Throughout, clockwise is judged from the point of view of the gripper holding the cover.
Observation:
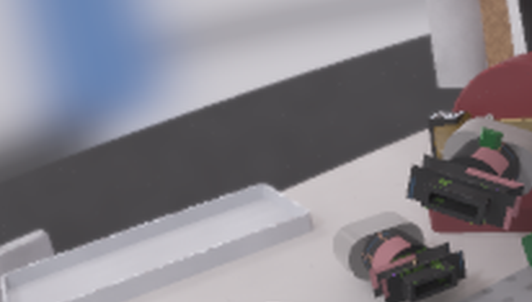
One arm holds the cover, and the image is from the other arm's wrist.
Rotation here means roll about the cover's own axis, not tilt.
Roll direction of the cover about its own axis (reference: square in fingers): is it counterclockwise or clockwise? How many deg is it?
counterclockwise, 19.7°

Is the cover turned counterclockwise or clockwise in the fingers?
counterclockwise
